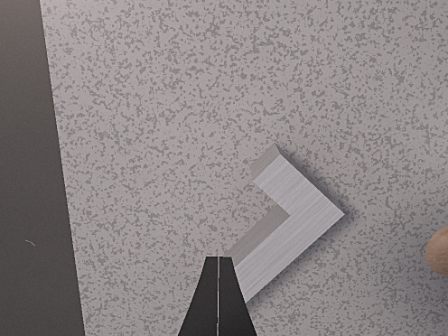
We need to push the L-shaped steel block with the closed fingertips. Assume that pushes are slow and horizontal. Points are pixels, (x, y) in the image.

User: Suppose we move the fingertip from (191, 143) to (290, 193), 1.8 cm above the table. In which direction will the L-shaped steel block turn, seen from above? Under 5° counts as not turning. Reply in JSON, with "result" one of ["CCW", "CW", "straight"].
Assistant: {"result": "CW"}
